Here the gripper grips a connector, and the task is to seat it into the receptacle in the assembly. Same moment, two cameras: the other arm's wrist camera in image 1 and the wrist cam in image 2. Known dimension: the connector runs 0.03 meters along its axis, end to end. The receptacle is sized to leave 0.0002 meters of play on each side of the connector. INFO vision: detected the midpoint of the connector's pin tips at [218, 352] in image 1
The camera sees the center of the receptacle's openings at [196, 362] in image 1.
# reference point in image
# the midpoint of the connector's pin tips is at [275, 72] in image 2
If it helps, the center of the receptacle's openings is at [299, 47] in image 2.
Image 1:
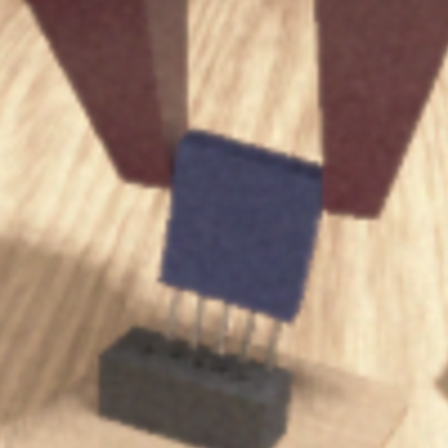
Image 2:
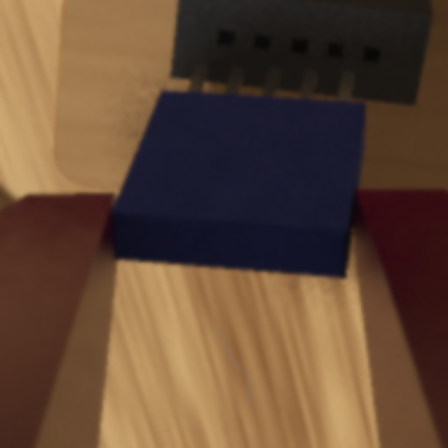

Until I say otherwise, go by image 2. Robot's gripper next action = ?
Swing the connector's rear end 6° right and 3° to the far side, pivoting on its tip. Turn it 7° clockwise, as seen from its rear end. Shift the connector 2.3 mm right and 2.2 mm to the near side. Then guide it straight in.
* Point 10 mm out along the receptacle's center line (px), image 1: [201, 295]
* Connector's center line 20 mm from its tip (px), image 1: [243, 222]
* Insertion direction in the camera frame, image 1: [-0.01, 0.79, 0.61]
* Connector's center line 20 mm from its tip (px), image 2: [245, 180]
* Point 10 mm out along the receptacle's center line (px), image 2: [299, 102]
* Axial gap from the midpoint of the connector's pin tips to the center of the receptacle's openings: 1.0 mm
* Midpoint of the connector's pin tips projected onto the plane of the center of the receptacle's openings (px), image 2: [275, 67]
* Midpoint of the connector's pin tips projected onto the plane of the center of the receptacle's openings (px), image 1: [218, 358]
